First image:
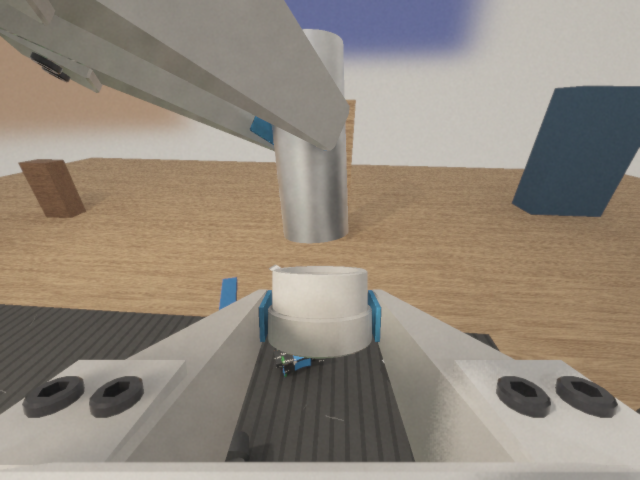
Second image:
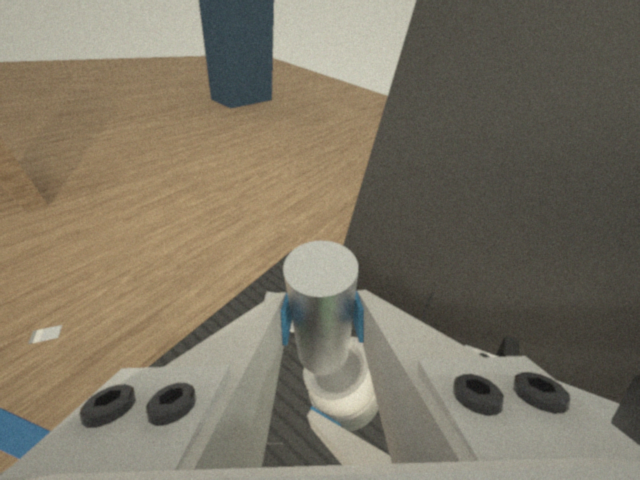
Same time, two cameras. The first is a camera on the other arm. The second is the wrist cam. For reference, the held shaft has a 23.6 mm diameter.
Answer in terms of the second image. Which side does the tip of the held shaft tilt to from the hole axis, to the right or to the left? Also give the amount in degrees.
Left, 10°
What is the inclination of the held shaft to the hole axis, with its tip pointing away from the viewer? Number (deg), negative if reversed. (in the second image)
18
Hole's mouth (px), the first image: [319, 269]
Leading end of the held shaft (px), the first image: [316, 232]
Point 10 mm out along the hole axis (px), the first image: [319, 241]
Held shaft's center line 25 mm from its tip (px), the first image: [311, 161]
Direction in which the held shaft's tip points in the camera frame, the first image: [0.06, 0.95, 0.32]
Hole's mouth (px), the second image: [335, 365]
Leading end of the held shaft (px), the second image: [323, 348]
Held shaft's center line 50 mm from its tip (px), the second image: [321, 280]
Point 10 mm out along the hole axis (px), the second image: [330, 352]
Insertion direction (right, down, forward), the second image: [0.28, 0.84, 0.46]
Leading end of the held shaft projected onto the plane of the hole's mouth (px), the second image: [330, 366]
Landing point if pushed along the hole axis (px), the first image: [316, 269]
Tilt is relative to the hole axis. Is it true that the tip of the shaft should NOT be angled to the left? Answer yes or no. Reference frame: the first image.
no
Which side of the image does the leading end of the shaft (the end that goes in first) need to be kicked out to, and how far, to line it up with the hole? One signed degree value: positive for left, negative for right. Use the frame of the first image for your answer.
4°
